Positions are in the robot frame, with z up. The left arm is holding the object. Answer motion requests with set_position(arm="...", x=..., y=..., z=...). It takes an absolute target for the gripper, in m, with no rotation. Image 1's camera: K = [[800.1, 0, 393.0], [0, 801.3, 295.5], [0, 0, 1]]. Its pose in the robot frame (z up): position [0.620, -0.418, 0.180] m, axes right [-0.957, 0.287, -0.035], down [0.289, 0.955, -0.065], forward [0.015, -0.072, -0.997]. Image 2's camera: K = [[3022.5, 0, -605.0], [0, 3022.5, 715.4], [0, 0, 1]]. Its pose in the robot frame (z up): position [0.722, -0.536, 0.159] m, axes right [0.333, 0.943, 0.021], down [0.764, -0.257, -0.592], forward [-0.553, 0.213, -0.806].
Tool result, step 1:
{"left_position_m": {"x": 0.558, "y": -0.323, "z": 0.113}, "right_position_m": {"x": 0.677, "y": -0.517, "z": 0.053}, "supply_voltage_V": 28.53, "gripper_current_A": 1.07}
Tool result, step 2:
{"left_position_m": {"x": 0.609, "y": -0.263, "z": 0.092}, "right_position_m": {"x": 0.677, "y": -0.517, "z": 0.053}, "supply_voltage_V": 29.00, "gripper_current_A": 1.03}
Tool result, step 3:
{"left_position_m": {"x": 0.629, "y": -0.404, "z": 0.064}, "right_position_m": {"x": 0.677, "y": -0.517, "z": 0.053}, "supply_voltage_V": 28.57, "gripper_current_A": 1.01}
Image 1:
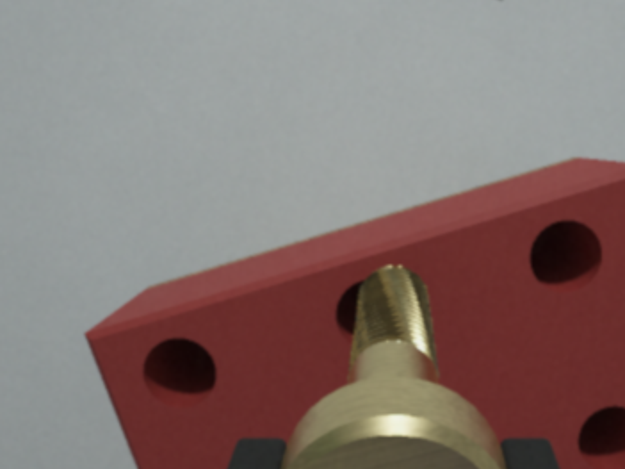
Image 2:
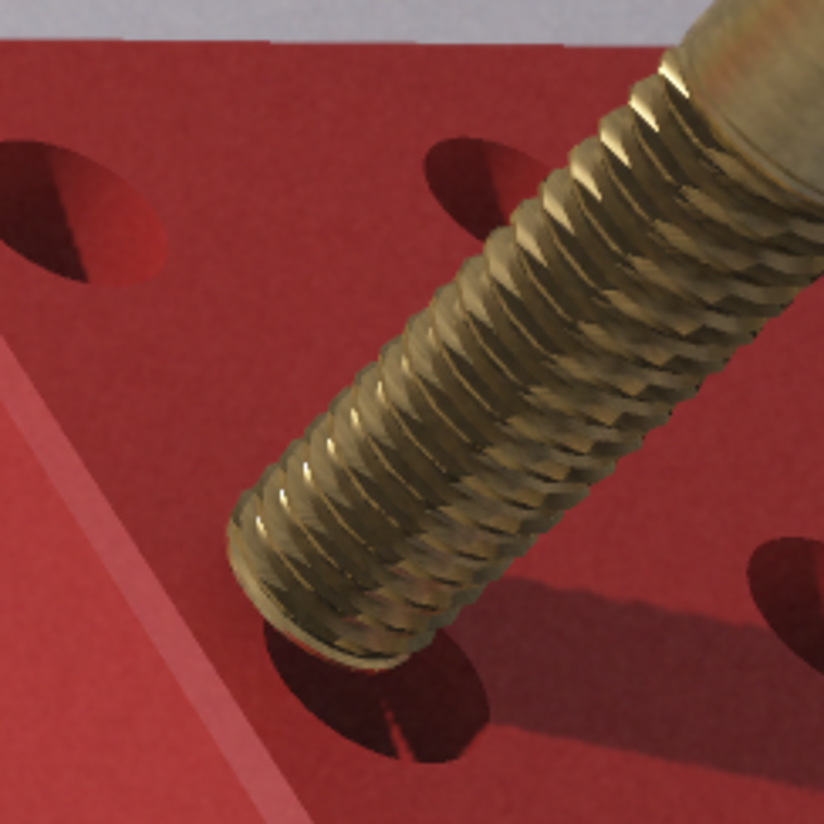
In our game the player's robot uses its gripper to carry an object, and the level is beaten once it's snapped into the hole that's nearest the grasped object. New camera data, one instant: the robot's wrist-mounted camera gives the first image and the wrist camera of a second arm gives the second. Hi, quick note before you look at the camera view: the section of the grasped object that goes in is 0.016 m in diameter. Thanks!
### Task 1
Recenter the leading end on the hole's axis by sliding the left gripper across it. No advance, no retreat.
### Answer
set_position(arm="left", x=0.635, y=-0.401, z=0.063)
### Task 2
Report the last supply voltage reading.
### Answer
28.57 V
